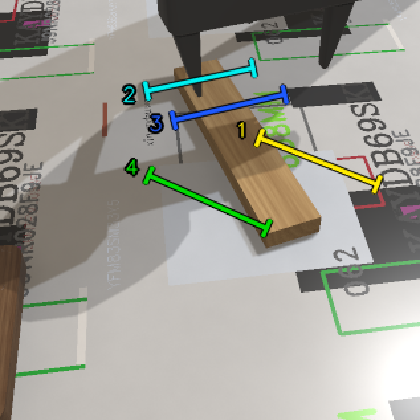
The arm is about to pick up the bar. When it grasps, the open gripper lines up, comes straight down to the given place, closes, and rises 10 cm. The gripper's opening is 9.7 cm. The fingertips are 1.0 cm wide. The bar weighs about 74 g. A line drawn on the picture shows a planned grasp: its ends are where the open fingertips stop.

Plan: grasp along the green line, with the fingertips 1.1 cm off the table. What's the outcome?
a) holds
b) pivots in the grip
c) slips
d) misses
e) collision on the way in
e
